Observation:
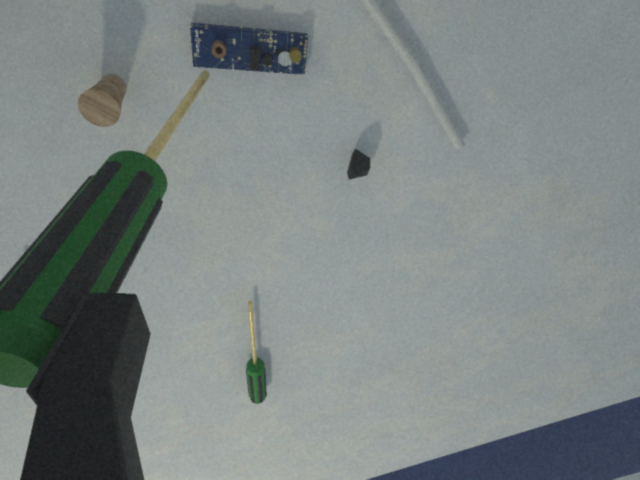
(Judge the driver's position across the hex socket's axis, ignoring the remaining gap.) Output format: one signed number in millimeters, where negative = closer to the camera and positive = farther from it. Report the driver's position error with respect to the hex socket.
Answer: 2.7

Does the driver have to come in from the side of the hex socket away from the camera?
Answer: Yes

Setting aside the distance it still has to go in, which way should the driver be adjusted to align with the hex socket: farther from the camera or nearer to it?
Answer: Nearer

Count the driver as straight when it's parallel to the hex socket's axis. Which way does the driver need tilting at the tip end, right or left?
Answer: Left

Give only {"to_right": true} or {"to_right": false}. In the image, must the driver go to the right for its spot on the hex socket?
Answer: {"to_right": true}

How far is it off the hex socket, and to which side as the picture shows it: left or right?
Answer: 3.9 mm to the left

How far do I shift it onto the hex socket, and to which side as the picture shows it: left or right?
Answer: 3.9 mm to the right
